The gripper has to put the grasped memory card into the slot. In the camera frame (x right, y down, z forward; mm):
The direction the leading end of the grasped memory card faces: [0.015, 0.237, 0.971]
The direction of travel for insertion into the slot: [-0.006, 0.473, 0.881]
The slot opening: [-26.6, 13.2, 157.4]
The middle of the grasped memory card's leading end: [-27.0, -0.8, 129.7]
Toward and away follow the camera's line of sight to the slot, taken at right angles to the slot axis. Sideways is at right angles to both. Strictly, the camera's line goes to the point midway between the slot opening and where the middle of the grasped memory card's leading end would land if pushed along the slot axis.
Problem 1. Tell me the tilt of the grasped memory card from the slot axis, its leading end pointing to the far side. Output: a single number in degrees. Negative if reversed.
13
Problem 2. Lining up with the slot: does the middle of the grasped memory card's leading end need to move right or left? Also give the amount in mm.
1 mm right
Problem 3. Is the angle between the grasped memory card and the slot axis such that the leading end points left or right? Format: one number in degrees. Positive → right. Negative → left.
7
